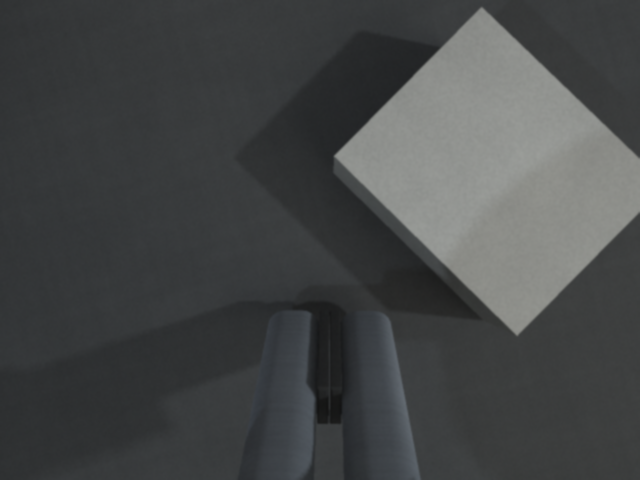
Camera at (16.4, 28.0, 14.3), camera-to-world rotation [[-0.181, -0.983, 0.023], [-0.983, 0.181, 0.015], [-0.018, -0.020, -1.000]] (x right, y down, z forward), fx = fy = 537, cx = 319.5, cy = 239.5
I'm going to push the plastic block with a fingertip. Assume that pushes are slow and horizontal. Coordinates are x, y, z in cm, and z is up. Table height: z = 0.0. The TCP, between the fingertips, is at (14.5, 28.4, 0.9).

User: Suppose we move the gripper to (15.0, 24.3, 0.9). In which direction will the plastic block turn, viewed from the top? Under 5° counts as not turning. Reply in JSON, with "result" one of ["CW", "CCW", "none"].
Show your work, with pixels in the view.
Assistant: The push goes from (329, 326) to (490, 276).
In the view, it goes mostly right.
The center of mass is at (482, 178).
The push's line passes below the center of mass.
Pushing right, below the center of mass, turns it counterclockwise.
Answer: {"result": "CCW"}
